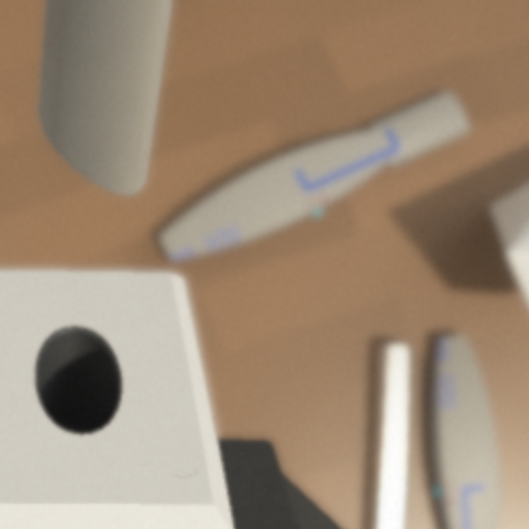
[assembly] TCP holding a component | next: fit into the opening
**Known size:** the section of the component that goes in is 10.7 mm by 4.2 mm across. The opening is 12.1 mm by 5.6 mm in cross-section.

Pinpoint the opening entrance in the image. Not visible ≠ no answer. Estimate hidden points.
(78, 376)
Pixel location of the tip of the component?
(89, 148)
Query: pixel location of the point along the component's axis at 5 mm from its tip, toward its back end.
(97, 75)
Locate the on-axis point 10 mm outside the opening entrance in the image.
(84, 256)
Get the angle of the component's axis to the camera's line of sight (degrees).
57 degrees
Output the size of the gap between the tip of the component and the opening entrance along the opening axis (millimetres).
19.4 mm
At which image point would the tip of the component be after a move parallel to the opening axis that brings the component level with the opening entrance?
(77, 402)
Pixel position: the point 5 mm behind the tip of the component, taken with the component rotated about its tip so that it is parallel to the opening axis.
(92, 70)
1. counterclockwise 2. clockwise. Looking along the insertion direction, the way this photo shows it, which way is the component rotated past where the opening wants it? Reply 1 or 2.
1
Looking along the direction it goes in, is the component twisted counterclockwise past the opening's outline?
Yes.
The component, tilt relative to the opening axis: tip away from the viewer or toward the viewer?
Away
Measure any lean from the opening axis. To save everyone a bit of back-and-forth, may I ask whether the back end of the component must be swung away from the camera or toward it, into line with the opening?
Away
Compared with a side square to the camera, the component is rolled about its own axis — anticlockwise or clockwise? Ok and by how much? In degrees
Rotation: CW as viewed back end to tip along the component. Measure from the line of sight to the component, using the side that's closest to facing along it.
Anticlockwise, 32 degrees
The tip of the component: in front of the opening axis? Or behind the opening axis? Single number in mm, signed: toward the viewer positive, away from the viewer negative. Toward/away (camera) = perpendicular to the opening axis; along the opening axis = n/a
2.9
